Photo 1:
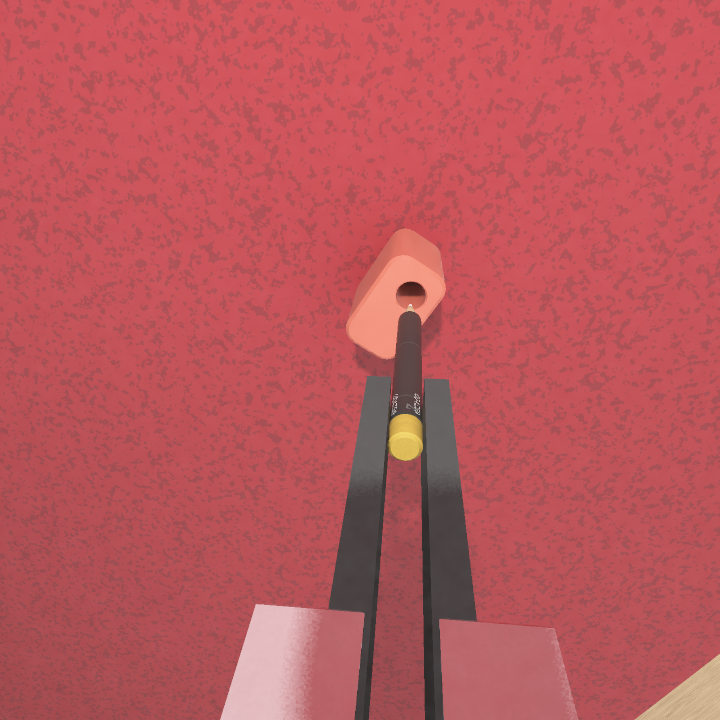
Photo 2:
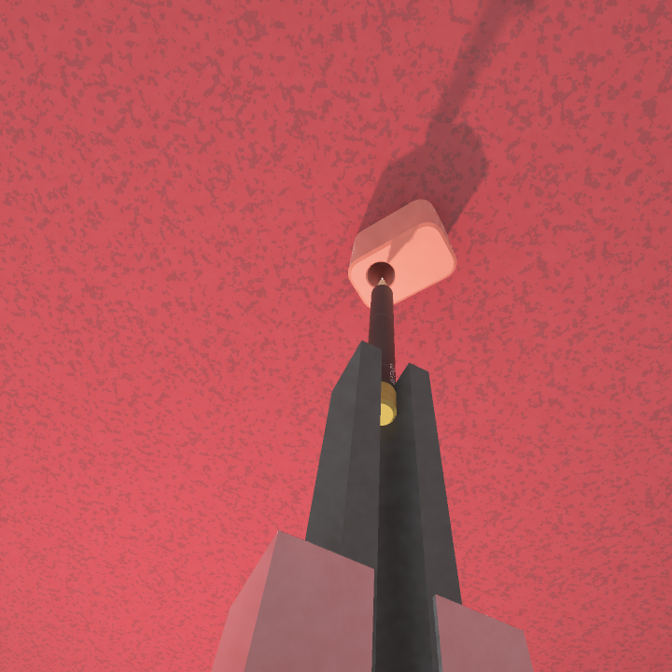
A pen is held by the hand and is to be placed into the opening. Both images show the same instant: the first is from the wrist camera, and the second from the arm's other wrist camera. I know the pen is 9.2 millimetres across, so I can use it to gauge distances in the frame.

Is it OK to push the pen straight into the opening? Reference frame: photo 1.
Yes. It's lined up and straight, so guide it straight in.
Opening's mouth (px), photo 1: (410, 296)
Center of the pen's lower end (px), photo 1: (410, 305)
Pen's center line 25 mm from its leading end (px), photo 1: (409, 327)
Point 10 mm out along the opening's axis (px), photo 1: (410, 304)
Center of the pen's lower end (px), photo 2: (382, 278)
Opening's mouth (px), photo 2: (381, 275)
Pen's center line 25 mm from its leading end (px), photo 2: (382, 300)
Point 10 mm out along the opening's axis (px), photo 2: (380, 283)
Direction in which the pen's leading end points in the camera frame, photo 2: [0.09, -0.46, 0.88]
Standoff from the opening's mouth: 7.2 mm
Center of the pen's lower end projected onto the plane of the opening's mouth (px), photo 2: (382, 273)
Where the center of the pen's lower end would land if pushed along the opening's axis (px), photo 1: (410, 299)
